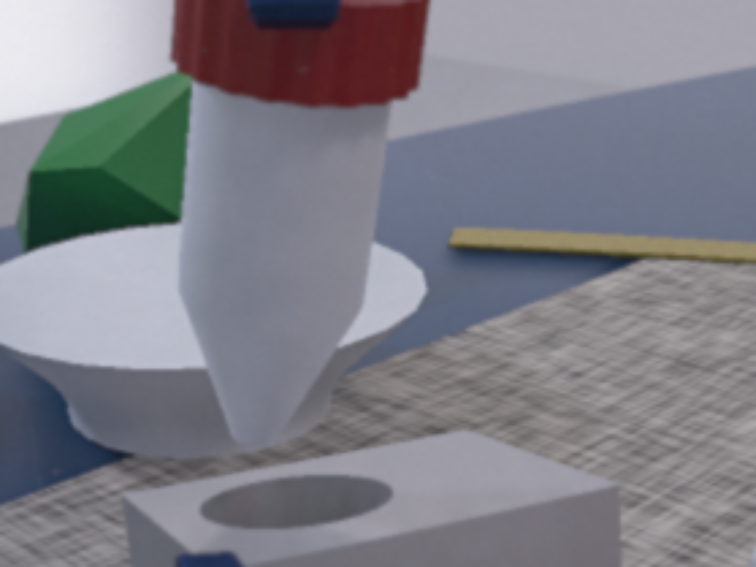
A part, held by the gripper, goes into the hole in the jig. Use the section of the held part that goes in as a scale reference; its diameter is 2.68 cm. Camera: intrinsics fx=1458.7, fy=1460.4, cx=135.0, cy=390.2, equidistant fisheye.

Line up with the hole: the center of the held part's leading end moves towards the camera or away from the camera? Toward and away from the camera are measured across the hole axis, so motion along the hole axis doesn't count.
Towards
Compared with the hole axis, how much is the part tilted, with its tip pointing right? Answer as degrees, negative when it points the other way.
-11
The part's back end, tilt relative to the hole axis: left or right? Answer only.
Right
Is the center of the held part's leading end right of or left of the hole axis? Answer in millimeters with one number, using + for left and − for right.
5
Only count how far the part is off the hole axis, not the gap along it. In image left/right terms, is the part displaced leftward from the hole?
Yes
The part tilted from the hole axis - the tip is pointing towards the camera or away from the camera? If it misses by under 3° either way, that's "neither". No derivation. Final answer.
Away
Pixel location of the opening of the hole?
(296, 500)
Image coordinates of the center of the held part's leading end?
(253, 434)
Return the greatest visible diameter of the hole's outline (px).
194
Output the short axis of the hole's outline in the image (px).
51
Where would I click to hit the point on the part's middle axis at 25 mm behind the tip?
(271, 284)
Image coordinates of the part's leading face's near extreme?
(253, 446)
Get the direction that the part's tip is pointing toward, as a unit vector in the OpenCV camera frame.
[-0.06, 0.87, 0.49]
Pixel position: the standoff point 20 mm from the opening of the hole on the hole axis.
(283, 369)
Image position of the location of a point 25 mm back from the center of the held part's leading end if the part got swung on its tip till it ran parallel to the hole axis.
(236, 269)
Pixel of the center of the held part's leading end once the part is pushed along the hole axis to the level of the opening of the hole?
(260, 498)
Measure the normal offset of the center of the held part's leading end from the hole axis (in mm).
6
